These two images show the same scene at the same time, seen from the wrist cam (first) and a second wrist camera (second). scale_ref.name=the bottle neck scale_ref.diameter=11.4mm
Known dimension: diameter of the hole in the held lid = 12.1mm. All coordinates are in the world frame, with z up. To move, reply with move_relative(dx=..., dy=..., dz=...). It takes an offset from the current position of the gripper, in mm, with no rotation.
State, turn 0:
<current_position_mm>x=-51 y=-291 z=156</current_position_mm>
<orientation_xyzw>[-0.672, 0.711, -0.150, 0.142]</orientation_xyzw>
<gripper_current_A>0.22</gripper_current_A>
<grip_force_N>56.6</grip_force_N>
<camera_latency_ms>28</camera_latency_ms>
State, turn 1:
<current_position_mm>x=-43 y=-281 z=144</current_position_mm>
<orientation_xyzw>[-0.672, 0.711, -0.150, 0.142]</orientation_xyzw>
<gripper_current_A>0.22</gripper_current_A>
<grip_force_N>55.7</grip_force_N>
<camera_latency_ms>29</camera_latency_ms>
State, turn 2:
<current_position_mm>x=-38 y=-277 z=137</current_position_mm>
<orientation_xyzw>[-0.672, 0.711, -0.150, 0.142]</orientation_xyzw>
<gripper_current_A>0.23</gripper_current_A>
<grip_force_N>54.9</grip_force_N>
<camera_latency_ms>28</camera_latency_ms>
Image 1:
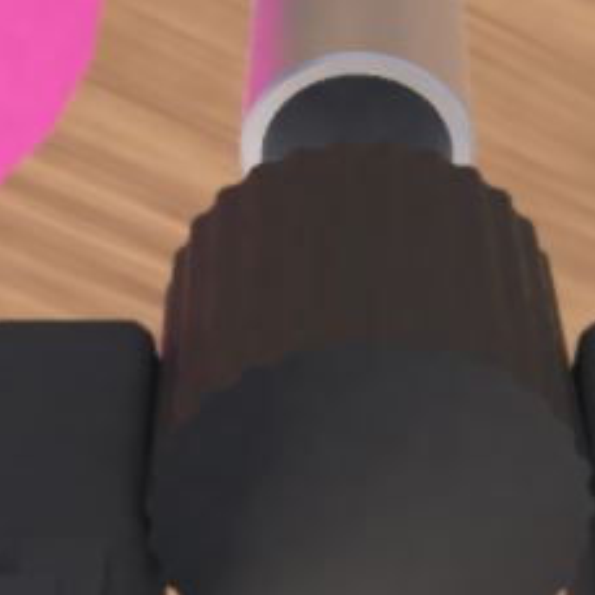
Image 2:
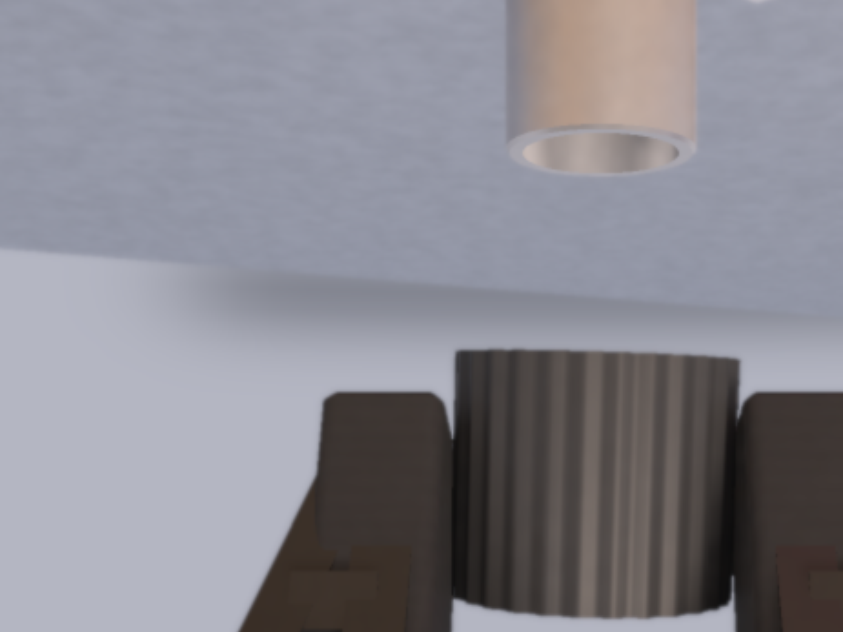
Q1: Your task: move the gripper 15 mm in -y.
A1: move_relative(dx=0, dy=-15, dz=0)
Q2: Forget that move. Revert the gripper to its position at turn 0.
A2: move_relative(dx=-13, dy=-14, dz=19)
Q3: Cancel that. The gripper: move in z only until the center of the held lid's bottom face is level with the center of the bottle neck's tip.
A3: move_relative(dx=0, dy=0, dz=-12)
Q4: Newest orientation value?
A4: [-0.672, 0.711, -0.150, 0.142]
